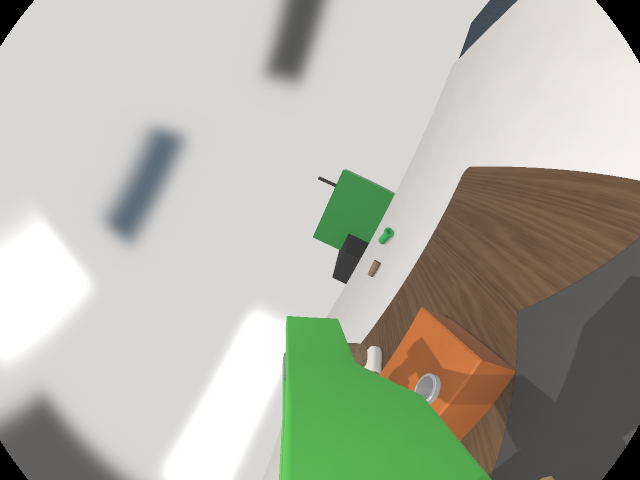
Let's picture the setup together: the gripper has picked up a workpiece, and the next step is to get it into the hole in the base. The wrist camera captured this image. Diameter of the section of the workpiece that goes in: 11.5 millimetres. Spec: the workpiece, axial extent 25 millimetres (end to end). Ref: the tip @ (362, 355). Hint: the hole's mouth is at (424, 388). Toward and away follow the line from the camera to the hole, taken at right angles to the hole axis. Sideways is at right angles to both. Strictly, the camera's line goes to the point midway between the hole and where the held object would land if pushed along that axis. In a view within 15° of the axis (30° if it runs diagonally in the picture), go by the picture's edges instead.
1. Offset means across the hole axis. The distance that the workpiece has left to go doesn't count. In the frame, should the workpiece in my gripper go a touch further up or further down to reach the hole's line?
down

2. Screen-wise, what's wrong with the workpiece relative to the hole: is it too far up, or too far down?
It's too far up on the screen.

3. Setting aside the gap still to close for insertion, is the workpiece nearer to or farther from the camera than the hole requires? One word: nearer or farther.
farther

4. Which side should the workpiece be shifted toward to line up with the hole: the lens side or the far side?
the lens side
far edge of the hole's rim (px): (417, 386)
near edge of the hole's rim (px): (431, 391)
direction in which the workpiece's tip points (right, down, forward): [0.99, 0.10, 0.14]
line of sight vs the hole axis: 53°
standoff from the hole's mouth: 32 mm
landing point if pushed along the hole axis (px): (422, 375)
